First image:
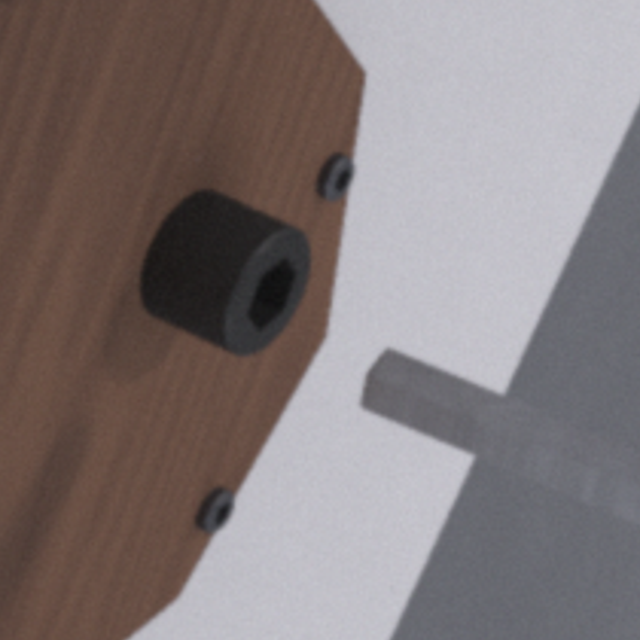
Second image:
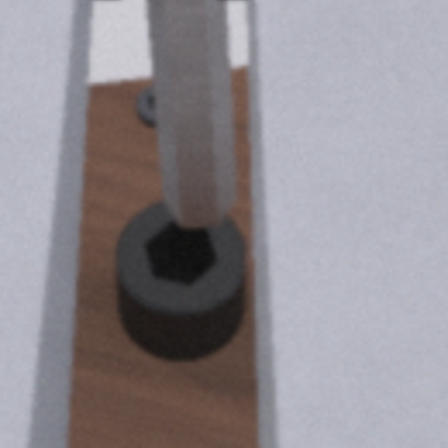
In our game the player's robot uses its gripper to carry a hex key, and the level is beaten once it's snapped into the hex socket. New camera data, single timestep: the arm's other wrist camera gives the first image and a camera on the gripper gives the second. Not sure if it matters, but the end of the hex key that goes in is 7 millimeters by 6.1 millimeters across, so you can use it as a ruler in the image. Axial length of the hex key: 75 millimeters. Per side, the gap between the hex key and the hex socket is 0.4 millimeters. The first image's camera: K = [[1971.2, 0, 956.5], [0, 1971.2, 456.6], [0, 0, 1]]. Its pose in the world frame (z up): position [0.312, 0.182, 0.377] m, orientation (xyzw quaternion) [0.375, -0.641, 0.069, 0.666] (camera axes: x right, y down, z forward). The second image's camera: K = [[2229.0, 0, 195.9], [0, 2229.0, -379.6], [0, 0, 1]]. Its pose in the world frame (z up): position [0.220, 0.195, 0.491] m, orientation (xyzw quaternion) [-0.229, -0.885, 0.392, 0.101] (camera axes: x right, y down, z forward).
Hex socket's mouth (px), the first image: (272, 294)
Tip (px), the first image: (378, 379)
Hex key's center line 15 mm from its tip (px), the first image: (523, 440)
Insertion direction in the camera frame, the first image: [-0.91, -0.41, 0.10]
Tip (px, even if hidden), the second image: (200, 201)
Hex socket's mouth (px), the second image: (181, 253)
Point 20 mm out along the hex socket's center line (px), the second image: (180, 136)
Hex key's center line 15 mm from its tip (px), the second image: (193, 107)
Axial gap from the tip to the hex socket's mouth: 13.5 mm
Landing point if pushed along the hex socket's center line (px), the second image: (200, 277)
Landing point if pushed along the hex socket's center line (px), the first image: (251, 320)
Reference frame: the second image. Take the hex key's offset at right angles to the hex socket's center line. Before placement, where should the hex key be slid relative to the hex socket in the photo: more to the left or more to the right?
It should be slid more to the left.
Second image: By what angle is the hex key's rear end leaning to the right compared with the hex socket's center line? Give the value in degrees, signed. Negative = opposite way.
-2
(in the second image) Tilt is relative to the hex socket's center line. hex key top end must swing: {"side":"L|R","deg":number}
{"side":"R","deg":2}
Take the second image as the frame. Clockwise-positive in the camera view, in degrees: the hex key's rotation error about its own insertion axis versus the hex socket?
-14°
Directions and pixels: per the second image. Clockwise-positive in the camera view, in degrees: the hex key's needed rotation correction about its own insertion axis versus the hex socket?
14°
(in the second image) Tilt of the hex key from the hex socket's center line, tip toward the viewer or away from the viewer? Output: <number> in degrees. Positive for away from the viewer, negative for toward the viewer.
0
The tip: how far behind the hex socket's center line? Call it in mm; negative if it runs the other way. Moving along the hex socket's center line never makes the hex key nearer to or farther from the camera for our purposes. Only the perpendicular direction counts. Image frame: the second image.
-2.8
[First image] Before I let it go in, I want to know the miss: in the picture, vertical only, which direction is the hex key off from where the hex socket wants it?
Down
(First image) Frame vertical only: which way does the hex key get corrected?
Toward the top
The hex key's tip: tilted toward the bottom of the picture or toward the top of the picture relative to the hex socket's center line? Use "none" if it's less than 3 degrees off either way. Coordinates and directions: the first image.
none
